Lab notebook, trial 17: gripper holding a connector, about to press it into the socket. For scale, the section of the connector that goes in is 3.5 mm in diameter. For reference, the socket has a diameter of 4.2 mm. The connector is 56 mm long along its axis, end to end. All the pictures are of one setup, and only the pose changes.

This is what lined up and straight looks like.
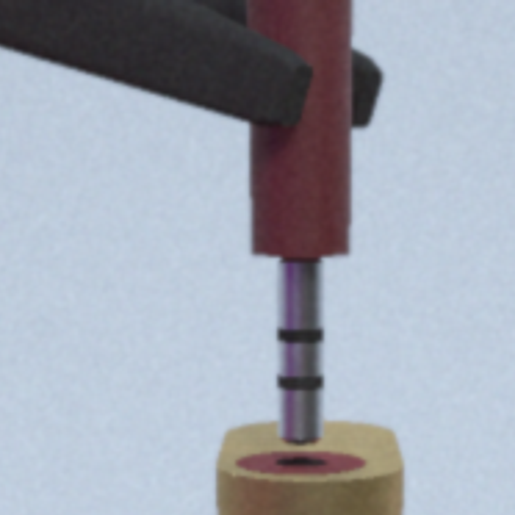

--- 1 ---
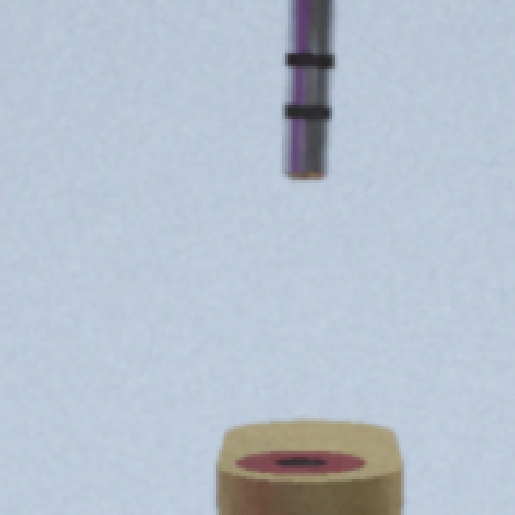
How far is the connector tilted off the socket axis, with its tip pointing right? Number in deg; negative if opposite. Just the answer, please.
-3

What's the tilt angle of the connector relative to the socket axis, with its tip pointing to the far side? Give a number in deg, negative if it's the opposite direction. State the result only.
2

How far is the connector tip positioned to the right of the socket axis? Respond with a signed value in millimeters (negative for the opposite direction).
0.3

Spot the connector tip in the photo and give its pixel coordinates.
[305, 179]

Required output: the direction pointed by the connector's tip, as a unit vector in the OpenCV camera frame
[-0.05, 0.94, 0.34]

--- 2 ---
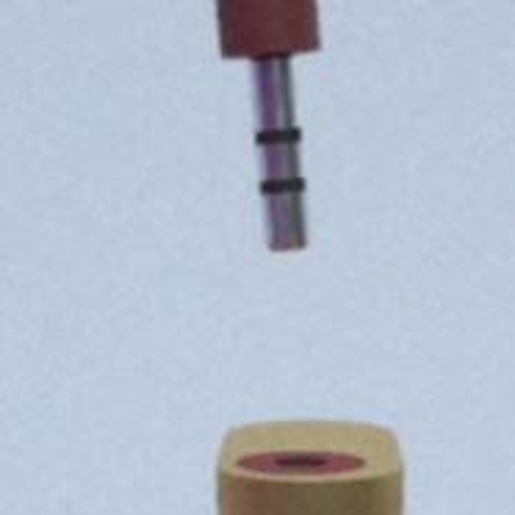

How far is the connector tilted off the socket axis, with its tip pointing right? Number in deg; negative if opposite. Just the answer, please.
5

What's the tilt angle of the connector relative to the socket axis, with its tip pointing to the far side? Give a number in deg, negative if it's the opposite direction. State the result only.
-1

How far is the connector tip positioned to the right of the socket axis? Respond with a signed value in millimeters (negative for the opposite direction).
-0.9

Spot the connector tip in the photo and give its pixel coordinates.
[288, 250]

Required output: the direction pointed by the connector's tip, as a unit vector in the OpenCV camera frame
[0.09, 0.95, 0.28]

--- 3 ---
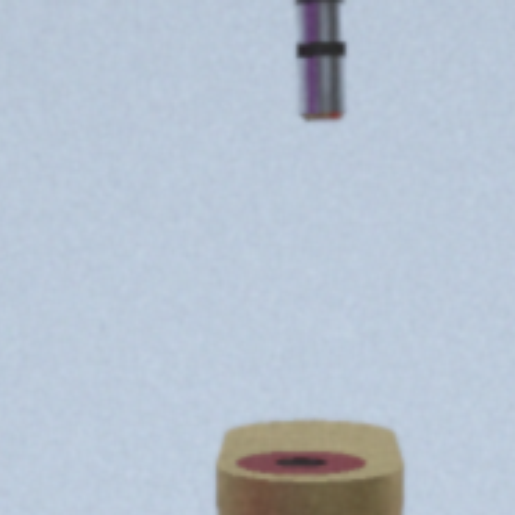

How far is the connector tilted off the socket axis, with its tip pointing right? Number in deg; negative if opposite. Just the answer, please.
2

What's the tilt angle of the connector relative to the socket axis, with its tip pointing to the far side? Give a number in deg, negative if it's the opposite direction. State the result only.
0

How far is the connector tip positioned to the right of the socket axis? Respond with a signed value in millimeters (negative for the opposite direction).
1.6

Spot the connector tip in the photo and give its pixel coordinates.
[322, 120]

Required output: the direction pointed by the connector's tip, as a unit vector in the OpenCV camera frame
[0.03, 0.95, 0.31]

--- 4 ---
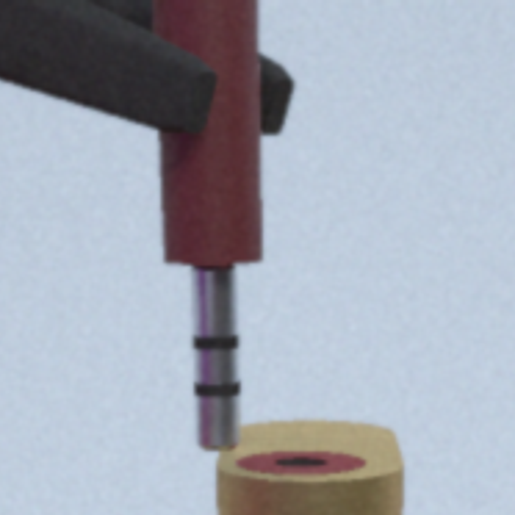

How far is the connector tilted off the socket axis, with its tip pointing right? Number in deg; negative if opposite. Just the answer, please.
1

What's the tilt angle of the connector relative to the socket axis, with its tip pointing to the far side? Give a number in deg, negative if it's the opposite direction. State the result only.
1

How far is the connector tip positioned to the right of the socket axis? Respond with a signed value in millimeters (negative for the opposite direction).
-6.3

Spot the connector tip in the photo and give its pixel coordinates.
[219, 448]

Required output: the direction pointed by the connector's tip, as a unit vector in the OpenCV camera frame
[0.01, 0.95, 0.32]

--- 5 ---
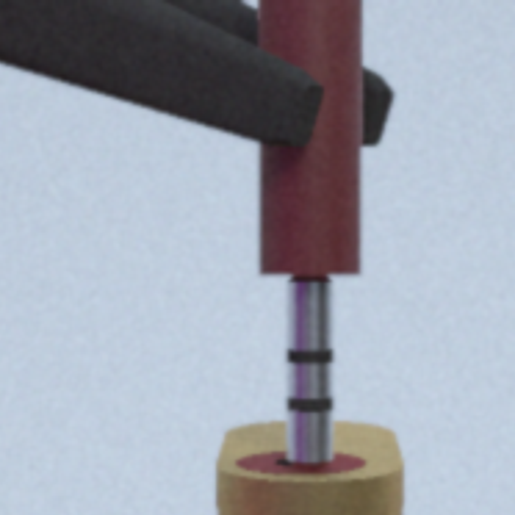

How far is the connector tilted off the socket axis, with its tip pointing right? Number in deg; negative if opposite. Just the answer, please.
0

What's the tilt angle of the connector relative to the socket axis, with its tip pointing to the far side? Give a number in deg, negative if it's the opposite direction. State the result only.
-3

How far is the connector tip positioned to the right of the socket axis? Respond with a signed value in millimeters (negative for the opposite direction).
0.7

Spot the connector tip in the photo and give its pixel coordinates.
[309, 466]

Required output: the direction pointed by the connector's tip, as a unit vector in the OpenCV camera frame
[0.00, 0.97, 0.24]

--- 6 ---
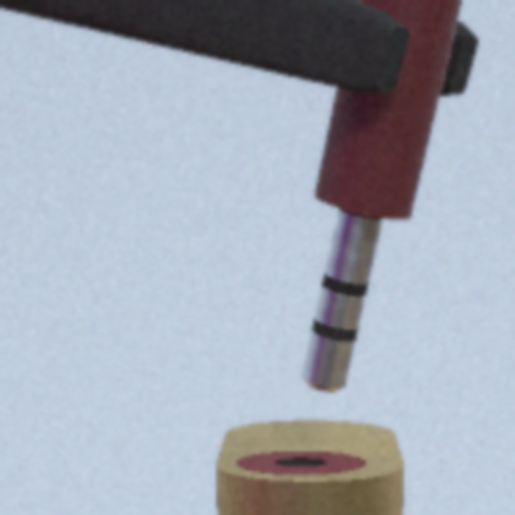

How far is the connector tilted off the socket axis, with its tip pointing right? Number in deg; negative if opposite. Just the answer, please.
-12

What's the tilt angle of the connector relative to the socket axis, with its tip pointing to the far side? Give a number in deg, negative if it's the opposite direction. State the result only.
8

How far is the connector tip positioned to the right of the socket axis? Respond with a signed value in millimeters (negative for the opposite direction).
1.6

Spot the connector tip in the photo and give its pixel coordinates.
[322, 387]

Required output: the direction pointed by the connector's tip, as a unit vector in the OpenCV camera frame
[-0.21, 0.88, 0.42]

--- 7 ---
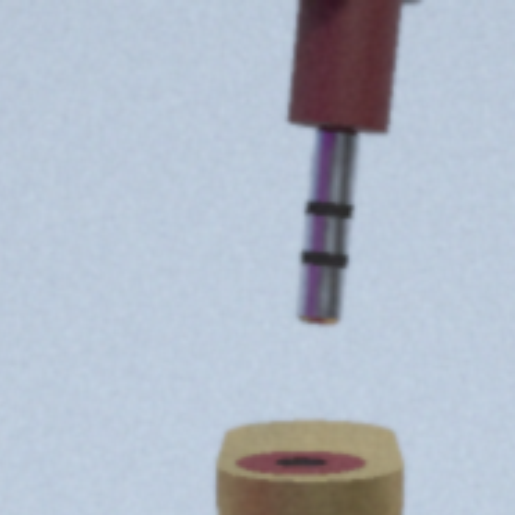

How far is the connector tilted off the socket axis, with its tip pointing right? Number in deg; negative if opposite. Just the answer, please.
-6

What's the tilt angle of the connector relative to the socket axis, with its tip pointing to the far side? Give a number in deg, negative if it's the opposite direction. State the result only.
-4

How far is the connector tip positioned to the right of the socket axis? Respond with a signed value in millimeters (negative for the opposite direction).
1.3

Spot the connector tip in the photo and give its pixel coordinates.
[318, 323]

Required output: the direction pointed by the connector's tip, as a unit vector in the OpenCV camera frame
[-0.10, 0.97, 0.24]
